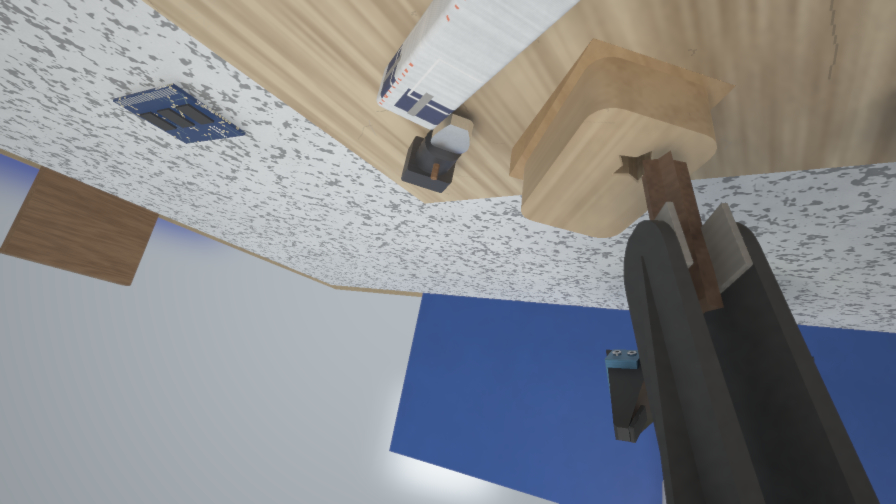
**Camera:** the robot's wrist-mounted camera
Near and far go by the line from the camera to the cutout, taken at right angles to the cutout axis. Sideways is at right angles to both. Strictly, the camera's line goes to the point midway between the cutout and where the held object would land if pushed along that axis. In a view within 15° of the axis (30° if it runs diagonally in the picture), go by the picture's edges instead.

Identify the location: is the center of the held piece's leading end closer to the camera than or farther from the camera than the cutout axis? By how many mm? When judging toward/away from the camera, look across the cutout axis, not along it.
6 mm closer

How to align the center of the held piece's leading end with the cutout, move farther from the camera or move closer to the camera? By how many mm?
6 mm farther

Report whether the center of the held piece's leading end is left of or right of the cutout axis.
Right

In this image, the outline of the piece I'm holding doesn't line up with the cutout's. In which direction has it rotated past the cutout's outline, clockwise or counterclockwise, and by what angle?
Counterclockwise, 14°.

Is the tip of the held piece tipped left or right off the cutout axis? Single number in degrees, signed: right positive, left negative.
-5

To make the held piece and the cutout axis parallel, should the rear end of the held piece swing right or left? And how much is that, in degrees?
5° left
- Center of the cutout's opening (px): [637, 166]
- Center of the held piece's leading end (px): [661, 166]
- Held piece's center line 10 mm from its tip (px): [668, 196]
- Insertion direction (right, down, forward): [0.14, -0.87, 0.48]
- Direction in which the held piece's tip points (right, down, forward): [0.07, -0.86, 0.51]
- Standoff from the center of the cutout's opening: 6 mm
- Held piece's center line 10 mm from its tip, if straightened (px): [664, 197]
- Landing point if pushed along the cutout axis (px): [659, 147]
